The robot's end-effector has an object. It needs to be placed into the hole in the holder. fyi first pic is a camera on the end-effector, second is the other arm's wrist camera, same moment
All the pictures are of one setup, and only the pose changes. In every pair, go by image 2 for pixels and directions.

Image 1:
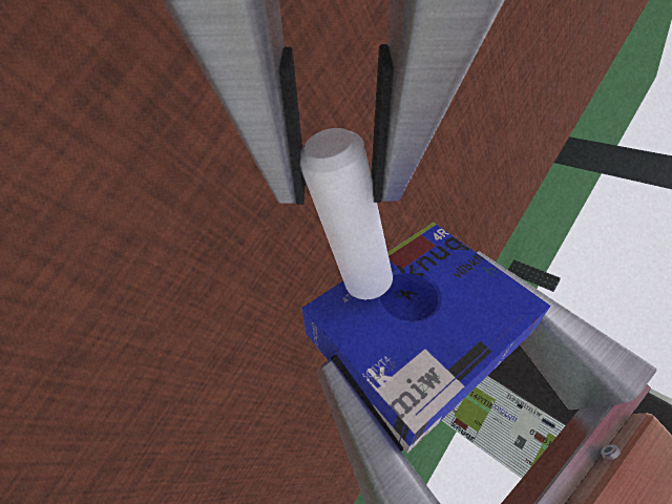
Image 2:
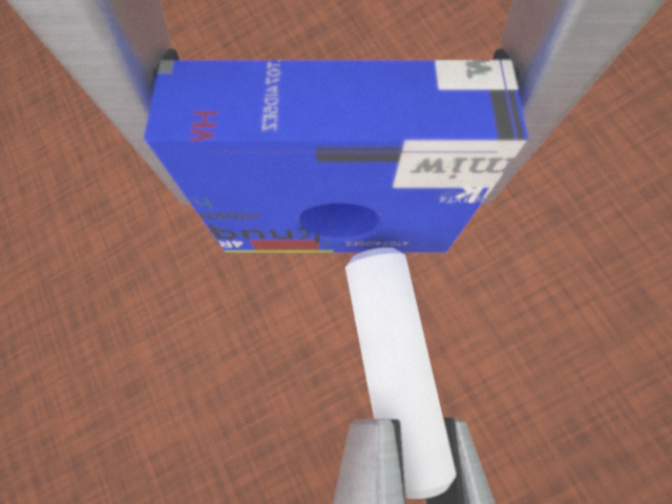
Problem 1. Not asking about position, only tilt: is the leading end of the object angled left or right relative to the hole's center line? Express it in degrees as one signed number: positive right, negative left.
-10
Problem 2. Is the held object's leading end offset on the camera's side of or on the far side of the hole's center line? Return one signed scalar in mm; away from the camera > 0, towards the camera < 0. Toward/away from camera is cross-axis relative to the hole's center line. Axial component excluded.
9.5
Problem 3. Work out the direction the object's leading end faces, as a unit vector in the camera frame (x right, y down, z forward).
[-0.18, -0.95, 0.25]
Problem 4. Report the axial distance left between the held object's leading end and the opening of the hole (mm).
3.6

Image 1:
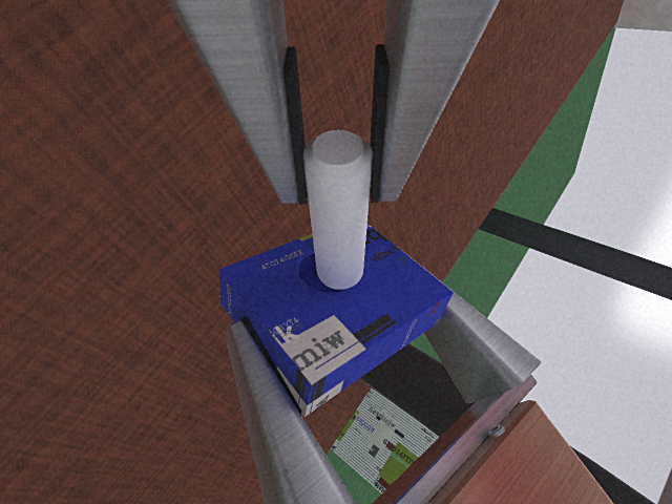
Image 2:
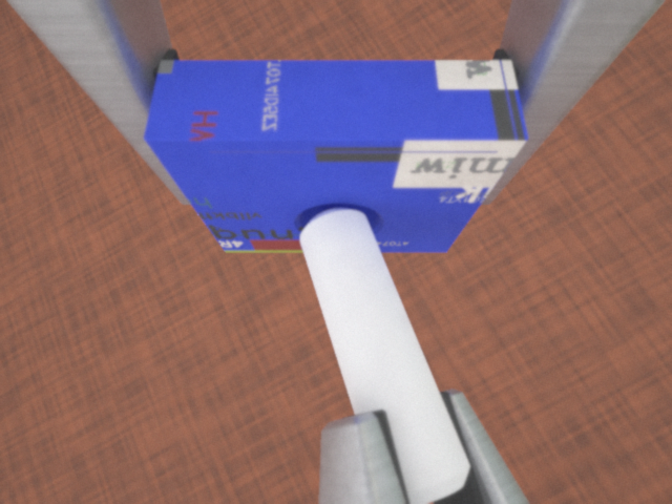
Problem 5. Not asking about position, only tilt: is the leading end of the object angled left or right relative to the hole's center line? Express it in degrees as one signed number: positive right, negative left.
-18
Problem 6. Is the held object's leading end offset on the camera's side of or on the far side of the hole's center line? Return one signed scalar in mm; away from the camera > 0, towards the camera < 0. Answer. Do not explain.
-4.4
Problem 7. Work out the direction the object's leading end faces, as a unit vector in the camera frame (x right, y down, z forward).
[-0.30, -0.84, 0.44]
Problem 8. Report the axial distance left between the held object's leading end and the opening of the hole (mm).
1.8

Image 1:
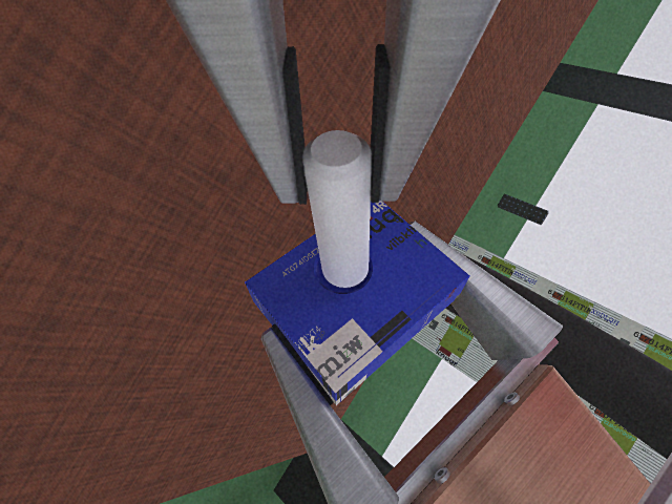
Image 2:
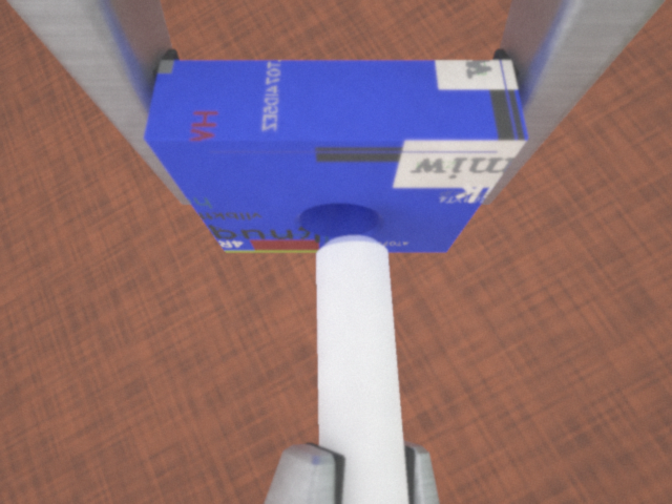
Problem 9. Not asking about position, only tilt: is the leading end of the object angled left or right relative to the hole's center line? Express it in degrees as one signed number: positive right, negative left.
-2
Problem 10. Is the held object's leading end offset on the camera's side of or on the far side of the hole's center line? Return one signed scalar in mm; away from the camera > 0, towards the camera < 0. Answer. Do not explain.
-4.0
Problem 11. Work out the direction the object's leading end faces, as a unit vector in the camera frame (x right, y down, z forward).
[-0.03, -0.94, 0.34]
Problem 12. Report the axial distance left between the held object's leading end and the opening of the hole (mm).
6.7

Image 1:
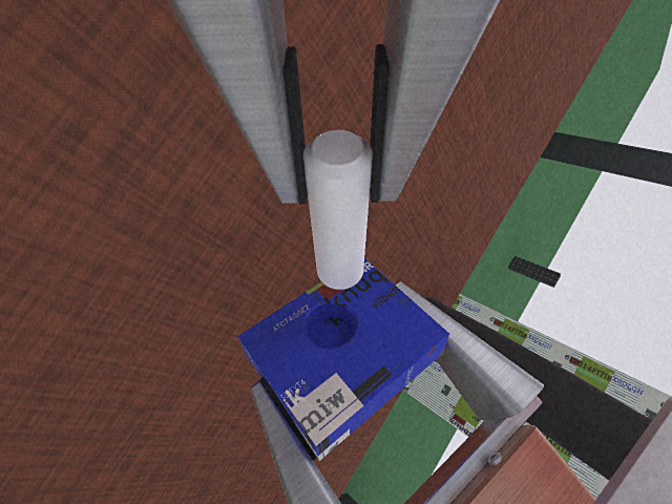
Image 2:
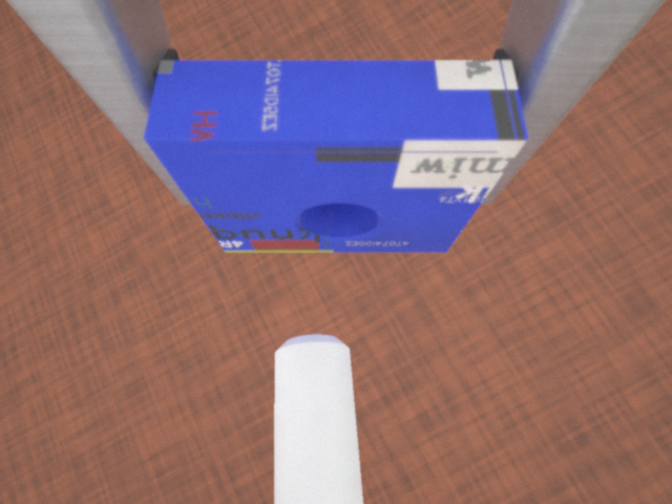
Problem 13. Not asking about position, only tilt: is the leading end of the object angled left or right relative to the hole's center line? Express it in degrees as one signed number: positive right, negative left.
-4
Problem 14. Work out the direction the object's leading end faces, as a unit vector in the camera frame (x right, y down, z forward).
[-0.07, -0.88, 0.47]
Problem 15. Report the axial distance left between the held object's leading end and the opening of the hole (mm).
25.7

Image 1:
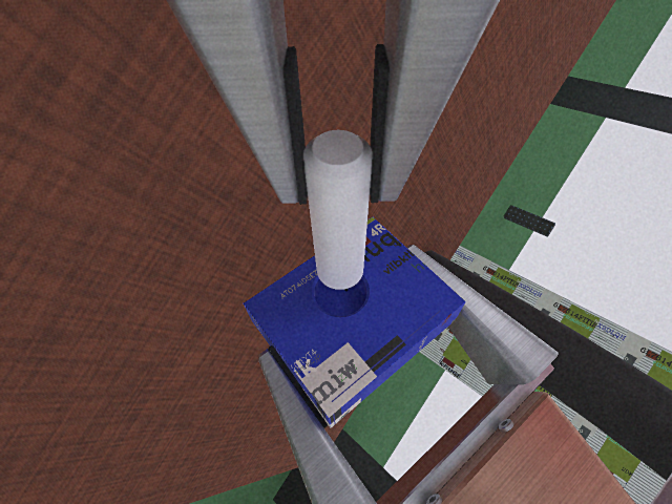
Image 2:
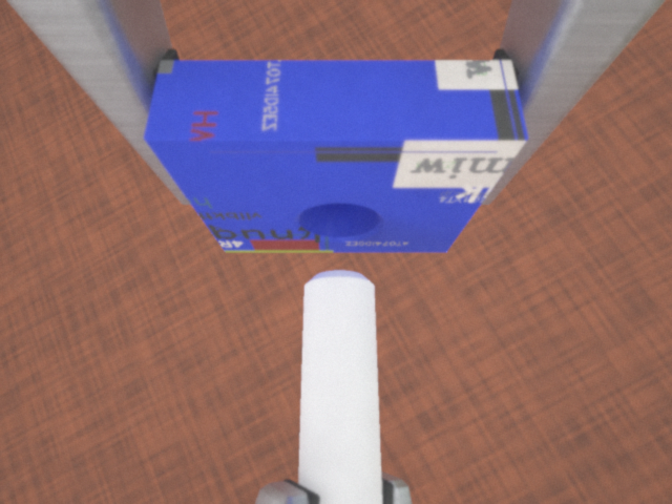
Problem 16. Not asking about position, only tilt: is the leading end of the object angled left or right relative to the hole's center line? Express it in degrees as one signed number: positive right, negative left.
0
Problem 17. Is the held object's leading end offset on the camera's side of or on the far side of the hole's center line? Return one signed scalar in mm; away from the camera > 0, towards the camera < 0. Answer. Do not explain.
0.0
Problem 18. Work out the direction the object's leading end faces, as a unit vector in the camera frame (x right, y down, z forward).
[0.00, -0.93, 0.37]
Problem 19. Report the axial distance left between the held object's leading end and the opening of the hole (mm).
12.5

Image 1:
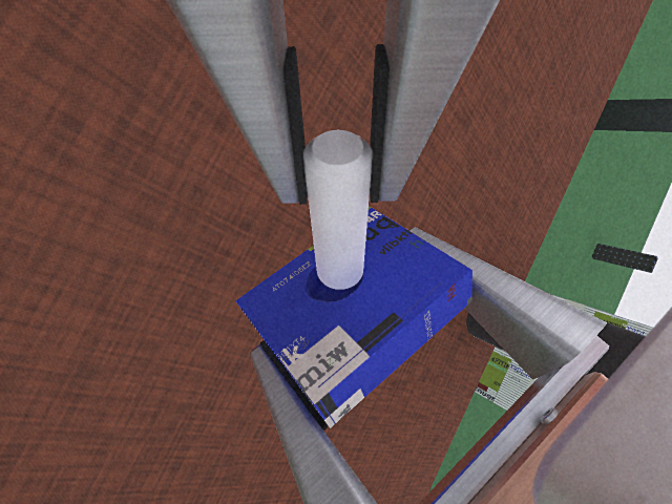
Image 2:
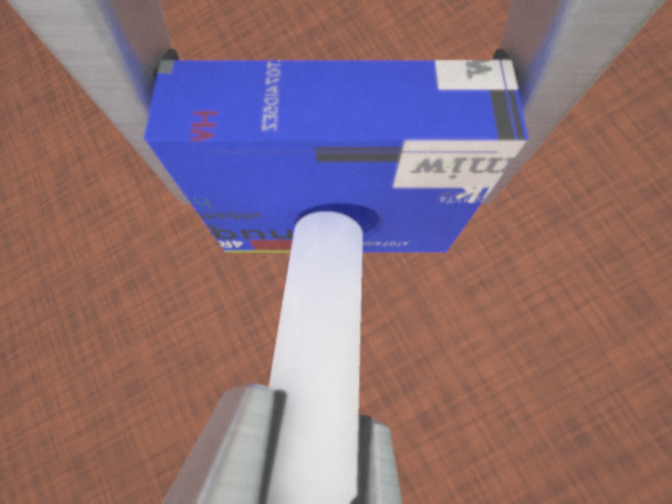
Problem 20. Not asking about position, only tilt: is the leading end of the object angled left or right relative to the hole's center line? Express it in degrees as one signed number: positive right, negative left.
4
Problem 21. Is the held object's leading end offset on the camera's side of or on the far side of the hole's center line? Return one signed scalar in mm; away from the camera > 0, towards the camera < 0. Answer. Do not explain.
-1.6
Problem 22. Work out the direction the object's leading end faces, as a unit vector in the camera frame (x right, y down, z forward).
[0.06, -0.79, 0.61]
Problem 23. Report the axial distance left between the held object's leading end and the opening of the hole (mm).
1.6
